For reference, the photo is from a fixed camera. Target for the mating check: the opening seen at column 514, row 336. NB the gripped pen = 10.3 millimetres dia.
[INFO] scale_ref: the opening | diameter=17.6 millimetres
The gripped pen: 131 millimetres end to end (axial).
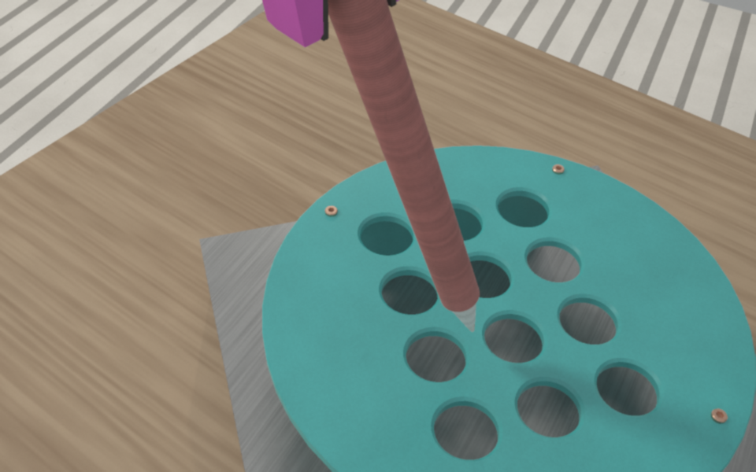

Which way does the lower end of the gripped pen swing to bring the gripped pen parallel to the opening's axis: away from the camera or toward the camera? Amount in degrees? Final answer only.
toward, 9°
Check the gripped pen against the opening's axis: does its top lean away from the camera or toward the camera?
toward
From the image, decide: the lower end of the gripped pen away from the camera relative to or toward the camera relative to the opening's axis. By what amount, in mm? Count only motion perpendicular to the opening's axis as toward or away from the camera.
toward, 11.8 mm
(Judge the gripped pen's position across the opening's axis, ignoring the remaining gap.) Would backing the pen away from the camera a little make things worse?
No
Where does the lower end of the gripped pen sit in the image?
[472, 330]
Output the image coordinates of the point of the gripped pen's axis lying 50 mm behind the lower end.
[432, 217]
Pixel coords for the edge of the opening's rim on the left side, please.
[485, 328]
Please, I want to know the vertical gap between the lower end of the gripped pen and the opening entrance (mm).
13.3 mm
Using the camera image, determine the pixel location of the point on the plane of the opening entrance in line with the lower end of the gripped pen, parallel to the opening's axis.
[466, 357]
